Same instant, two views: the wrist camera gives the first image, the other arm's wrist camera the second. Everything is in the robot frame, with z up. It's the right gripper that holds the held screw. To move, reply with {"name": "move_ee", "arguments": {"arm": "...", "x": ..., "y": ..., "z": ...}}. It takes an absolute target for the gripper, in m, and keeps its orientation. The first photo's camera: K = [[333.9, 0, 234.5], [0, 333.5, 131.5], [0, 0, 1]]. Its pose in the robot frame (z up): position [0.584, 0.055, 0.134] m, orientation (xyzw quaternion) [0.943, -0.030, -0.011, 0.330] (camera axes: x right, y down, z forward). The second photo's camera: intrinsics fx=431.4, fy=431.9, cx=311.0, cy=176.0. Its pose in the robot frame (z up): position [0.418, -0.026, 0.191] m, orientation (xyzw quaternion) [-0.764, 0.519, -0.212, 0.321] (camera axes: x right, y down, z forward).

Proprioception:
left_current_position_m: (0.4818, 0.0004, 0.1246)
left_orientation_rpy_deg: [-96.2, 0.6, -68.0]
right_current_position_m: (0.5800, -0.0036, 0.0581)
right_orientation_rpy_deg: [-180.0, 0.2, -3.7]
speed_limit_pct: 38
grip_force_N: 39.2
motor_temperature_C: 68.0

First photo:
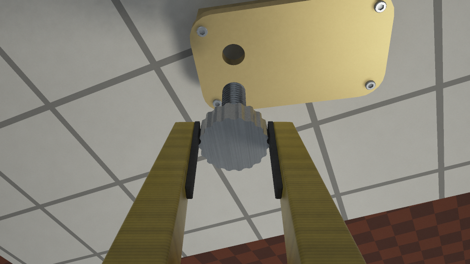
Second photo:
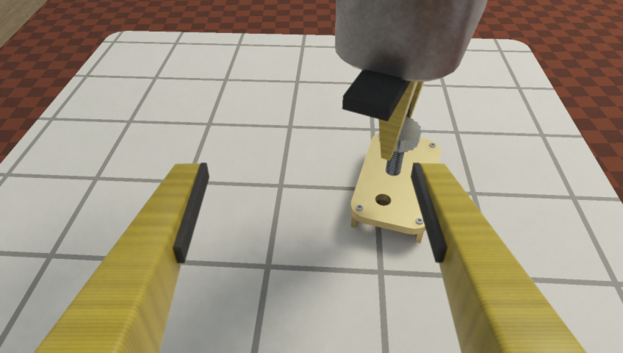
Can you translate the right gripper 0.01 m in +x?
{"name": "move_ee", "arguments": {"arm": "right", "x": 0.5900, "y": -0.0036, "z": 0.0581}}
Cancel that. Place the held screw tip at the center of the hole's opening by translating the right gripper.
{"name": "move_ee", "arguments": {"arm": "right", "x": 0.5800, "y": -0.0010, "z": 0.0355}}
